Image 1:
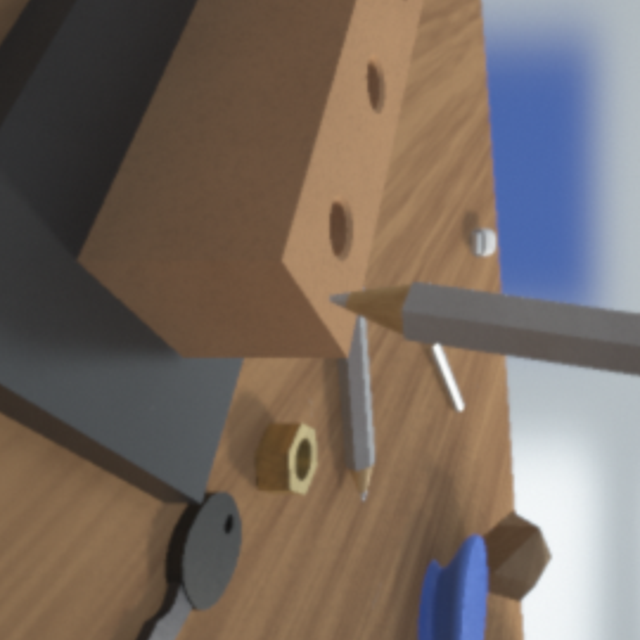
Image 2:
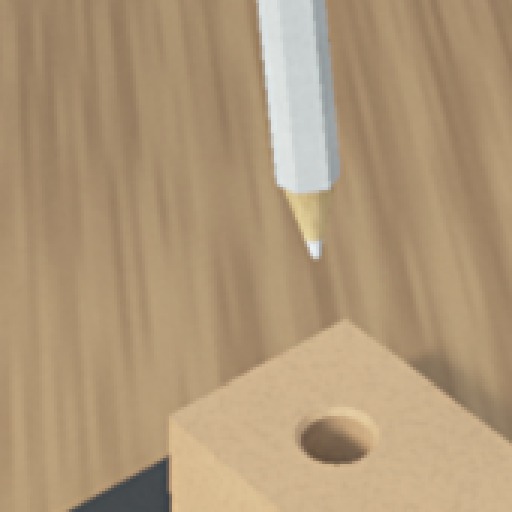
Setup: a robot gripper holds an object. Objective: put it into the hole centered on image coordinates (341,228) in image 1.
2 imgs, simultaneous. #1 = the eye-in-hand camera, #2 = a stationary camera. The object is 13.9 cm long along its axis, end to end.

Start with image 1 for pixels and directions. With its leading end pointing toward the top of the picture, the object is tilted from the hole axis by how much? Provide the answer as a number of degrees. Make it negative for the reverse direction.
7
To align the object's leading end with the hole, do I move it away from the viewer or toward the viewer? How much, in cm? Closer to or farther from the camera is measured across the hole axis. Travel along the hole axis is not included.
Away, 2.68 cm
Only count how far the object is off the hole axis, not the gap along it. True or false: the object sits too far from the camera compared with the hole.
False
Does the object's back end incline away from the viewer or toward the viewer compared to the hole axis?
Toward
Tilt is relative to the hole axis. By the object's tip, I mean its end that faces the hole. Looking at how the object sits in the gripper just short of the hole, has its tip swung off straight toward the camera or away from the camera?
Its tip has swung 7° away from the camera.
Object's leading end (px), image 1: [330, 298]
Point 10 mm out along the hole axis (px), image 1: [397, 228]
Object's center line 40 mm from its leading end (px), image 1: [609, 339]
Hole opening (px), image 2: [337, 435]
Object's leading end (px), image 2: [316, 256]
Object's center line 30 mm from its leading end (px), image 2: [298, 68]
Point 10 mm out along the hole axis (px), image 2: [337, 379]
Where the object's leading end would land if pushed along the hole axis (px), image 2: [316, 300]
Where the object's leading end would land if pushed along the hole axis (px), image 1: [273, 298]
